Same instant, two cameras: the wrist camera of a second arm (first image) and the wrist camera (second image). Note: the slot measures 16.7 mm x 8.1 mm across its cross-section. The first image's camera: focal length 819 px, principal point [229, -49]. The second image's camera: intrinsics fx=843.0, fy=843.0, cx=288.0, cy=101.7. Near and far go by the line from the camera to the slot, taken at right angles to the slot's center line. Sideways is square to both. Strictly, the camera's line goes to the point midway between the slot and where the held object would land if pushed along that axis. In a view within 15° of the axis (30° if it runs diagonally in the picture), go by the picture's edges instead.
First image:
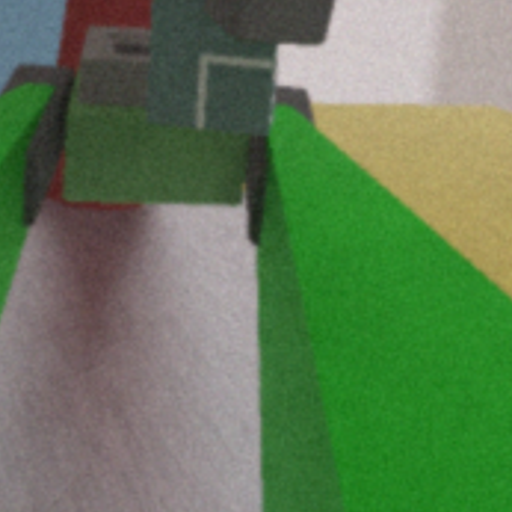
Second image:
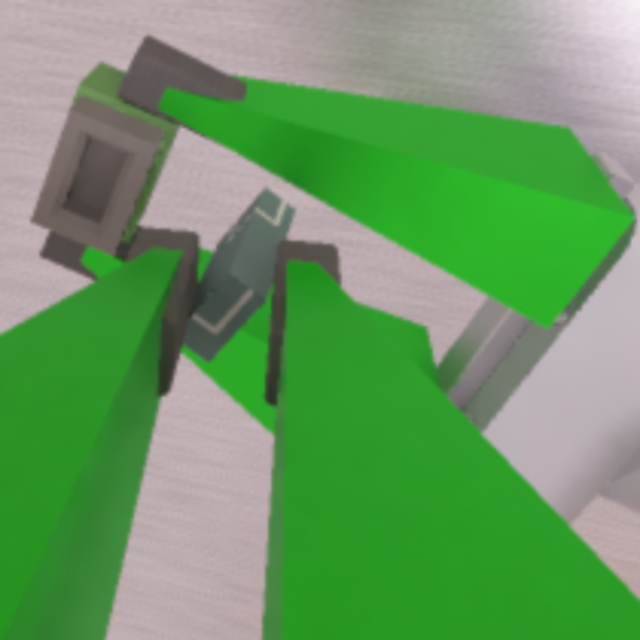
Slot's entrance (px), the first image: [163, 45]
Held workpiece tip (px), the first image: [211, 120]
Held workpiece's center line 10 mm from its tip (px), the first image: [215, 46]
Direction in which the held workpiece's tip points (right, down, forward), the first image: [-0.06, 0.99, 0.13]
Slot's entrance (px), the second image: [91, 185]
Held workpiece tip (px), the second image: [256, 226]
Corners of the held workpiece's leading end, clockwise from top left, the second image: [265, 186], [296, 209], [247, 264], [218, 242]
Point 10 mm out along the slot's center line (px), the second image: [75, 209]
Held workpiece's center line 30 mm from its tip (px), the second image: [219, 316]
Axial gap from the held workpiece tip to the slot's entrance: 0.7 mm
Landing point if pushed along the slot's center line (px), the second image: [256, 224]
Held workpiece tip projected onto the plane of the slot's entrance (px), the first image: [211, 125]

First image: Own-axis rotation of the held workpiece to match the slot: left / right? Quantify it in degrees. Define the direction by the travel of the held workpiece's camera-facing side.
Right, 14°

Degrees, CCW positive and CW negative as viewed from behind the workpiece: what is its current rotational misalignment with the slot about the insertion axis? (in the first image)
-14°

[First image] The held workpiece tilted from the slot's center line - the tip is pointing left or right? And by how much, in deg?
Right, 2°

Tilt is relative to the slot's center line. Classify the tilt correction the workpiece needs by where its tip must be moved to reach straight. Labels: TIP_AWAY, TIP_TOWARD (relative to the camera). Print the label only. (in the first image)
TIP_AWAY

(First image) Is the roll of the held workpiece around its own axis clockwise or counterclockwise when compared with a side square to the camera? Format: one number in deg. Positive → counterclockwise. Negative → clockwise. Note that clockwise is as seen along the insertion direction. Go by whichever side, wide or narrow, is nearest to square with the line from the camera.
-8

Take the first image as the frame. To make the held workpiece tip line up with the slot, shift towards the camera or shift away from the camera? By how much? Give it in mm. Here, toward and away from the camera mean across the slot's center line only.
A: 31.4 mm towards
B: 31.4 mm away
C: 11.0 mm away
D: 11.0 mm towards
B

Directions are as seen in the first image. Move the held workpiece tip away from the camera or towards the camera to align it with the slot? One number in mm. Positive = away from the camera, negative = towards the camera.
31.4

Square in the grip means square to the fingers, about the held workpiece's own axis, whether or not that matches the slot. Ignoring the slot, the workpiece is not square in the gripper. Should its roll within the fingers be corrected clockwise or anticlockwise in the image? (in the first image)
Anticlockwise

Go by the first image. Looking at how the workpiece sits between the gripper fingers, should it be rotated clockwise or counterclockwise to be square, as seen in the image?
Counterclockwise
